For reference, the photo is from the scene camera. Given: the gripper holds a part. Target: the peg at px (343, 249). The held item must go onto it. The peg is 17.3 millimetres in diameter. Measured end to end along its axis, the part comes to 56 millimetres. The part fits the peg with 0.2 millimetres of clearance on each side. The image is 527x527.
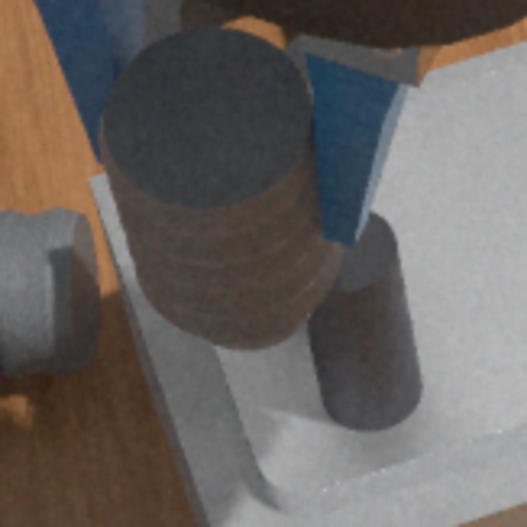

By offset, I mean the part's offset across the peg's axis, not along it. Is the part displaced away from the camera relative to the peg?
No

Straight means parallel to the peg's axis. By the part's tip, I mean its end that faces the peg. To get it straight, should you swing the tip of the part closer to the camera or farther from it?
closer

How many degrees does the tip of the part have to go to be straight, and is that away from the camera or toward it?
10°, toward the camera

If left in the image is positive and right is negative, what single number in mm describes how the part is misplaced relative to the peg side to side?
+15.8 mm
